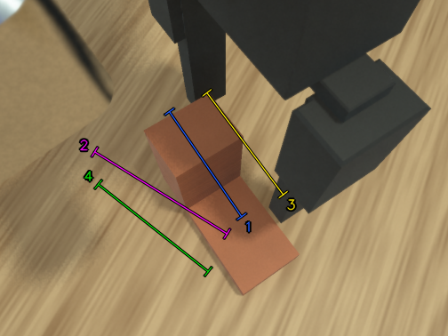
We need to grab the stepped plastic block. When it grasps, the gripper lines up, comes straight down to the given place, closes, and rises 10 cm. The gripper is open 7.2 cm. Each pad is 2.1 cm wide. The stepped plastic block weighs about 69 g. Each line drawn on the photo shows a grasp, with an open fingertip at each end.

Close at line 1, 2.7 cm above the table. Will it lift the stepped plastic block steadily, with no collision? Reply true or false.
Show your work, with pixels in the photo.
Open fingertips: (169, 111) and (241, 216)
Way in: clear.
The fingers overlap it by 2.8 cm from their tips.
Width at the pads: 2.8 cm
Once gripped, the pads press on it head-on.
Weight: about 69 g
Center of mass: (210, 181), 1.2 cm horizontally from the middle of where it's gripped
The pads can hold that.
Answer: true
